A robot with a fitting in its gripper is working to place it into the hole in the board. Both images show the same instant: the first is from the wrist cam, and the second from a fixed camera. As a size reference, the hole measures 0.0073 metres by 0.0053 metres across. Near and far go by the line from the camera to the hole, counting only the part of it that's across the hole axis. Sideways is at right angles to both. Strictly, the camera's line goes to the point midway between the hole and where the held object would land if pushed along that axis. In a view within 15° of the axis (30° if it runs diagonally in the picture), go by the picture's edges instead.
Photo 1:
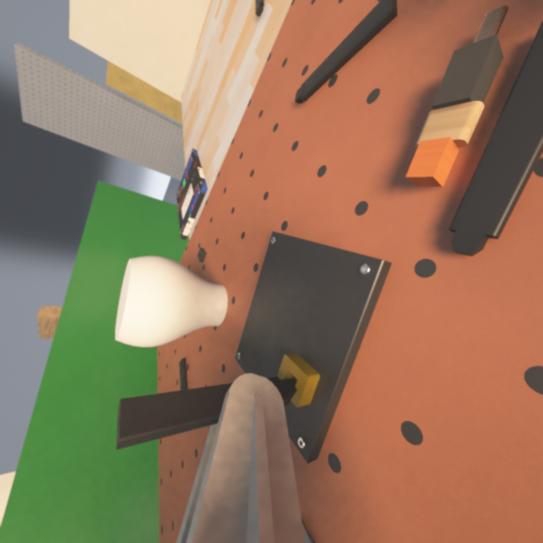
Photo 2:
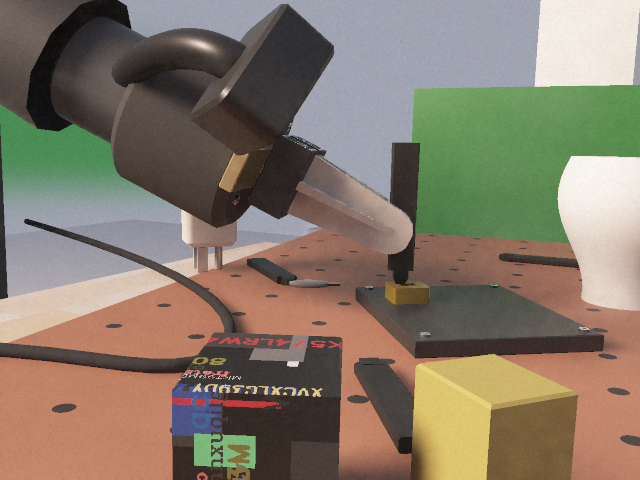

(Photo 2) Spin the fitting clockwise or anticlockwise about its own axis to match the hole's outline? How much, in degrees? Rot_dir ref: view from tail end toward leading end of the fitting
anticlockwise, 11°

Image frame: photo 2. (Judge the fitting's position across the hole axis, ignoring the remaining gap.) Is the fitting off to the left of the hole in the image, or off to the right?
It's off to the left.

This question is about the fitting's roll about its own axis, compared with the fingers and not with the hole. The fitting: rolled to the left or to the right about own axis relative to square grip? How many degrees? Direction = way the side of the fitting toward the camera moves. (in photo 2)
right, 9°
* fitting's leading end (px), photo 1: (293, 388)
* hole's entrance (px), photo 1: (290, 379)
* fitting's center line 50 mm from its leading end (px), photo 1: (176, 411)
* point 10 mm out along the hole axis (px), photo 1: (273, 382)
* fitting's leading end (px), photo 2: (399, 283)
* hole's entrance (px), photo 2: (407, 284)
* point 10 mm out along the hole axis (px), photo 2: (408, 263)
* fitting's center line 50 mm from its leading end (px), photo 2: (404, 176)
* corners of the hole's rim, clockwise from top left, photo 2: (398, 283), (413, 283), (416, 285), (401, 285)
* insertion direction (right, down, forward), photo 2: [-0.03, 0.99, 0.14]
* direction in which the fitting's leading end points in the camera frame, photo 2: [-0.03, 0.99, 0.14]
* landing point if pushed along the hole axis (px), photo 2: (399, 283)
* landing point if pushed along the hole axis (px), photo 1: (293, 388)
